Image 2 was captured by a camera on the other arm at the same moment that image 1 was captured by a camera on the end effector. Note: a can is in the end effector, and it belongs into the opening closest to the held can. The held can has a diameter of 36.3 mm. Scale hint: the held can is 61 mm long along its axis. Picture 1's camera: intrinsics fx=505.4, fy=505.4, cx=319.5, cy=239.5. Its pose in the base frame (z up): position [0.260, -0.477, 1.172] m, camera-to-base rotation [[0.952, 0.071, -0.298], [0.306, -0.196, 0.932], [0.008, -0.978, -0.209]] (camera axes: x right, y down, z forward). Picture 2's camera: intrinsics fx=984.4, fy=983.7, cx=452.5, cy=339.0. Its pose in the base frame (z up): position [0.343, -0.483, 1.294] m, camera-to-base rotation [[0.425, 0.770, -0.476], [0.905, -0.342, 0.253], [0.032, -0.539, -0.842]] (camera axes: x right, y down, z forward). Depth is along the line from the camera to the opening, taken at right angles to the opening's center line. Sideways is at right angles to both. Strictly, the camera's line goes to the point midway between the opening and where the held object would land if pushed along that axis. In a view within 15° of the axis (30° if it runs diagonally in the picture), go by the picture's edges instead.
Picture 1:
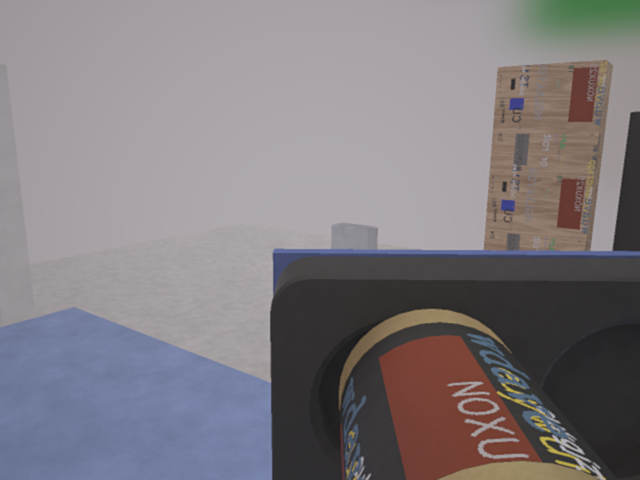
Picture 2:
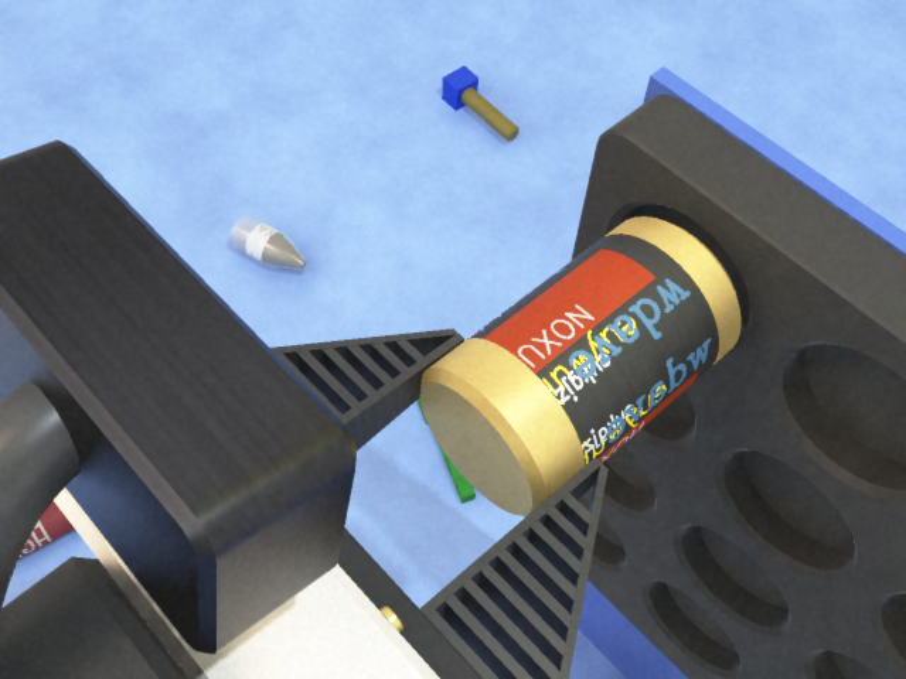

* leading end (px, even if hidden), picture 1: [426, 388]
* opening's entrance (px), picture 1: [403, 406]
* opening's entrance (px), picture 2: [674, 280]
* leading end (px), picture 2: [678, 283]
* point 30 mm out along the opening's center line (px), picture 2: [586, 354]
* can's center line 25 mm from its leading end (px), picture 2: [600, 346]
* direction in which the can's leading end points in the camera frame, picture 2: [0.74, -0.55, 0.38]
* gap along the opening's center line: 5 mm
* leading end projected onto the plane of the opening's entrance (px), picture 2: [693, 270]
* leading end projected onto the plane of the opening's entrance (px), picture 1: [421, 376]
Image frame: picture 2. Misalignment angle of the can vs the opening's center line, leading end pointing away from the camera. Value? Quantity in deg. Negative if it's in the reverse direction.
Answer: 0
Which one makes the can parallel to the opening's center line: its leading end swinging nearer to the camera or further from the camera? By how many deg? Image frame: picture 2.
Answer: 0°
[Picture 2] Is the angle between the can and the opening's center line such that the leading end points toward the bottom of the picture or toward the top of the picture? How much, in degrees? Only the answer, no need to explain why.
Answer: 1° down
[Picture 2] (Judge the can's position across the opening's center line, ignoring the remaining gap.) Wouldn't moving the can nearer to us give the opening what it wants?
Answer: No
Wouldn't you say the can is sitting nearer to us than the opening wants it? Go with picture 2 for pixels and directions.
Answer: Yes
